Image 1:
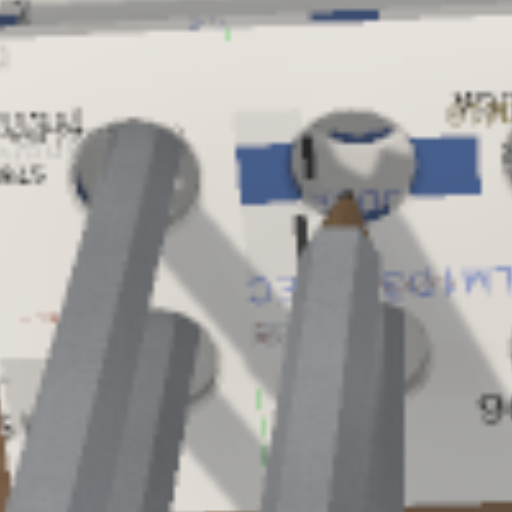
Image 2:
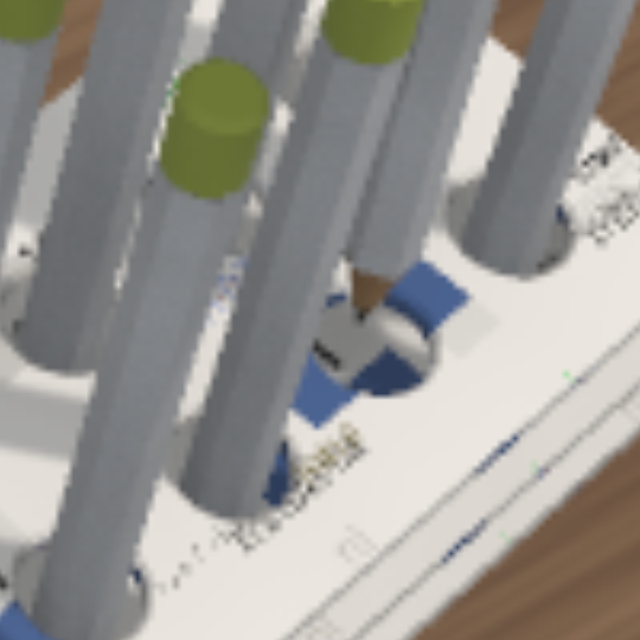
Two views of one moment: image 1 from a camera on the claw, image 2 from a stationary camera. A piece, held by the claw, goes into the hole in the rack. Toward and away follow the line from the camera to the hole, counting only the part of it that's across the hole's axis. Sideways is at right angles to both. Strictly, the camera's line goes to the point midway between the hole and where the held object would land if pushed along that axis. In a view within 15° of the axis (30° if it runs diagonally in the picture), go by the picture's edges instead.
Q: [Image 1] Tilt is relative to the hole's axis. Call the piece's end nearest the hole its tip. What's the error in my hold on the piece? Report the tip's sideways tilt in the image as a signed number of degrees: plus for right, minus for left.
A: 2.2°

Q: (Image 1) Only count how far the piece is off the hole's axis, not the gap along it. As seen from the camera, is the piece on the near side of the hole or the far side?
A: far

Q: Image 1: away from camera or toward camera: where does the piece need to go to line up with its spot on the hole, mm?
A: toward camera, 3 mm

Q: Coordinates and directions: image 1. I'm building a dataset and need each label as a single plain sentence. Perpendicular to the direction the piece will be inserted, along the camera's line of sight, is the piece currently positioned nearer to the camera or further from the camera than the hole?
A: It is positioned further from the camera.

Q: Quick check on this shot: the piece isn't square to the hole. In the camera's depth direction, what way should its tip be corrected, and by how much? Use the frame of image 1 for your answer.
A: Away from the camera, 3.2°

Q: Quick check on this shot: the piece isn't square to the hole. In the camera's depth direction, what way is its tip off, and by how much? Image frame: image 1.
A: Toward the camera, 3.2°
